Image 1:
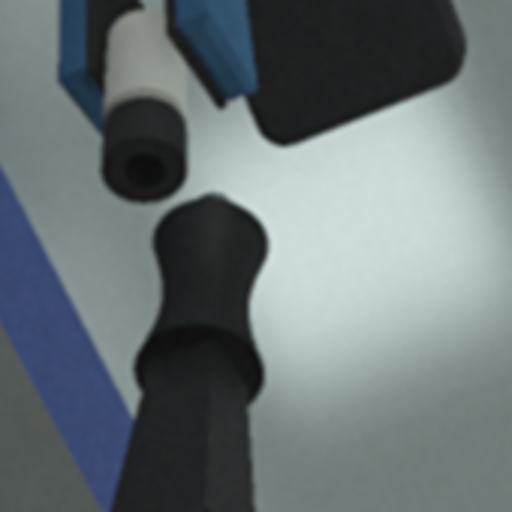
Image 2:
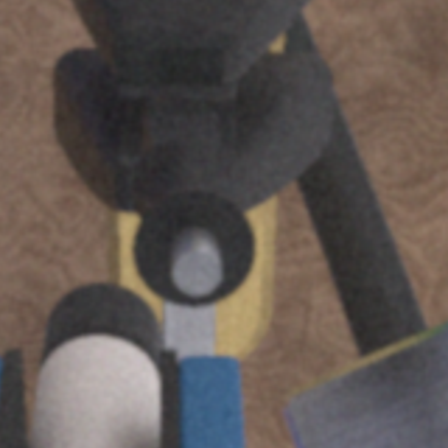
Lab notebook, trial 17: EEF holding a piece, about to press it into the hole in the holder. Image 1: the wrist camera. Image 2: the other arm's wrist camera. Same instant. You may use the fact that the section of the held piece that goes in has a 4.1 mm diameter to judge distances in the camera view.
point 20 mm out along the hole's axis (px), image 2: (110, 220)
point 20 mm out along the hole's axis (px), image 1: (140, 315)
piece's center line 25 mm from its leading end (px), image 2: (185, 182)
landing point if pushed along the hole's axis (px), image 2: (199, 328)
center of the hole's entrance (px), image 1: (144, 171)
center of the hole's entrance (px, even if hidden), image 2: (102, 333)
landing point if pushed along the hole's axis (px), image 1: (211, 146)
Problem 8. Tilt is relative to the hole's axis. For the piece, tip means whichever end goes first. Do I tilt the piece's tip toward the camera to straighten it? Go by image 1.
Yes.
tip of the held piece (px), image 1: (213, 208)
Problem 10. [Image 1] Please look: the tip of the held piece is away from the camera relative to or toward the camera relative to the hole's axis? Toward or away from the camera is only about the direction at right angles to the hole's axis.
toward
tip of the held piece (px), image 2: (197, 273)
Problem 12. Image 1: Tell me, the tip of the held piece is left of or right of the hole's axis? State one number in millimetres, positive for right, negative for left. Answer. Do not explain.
7
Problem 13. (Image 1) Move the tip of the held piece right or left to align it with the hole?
left
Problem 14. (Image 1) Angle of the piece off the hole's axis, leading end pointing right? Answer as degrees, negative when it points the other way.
4.5
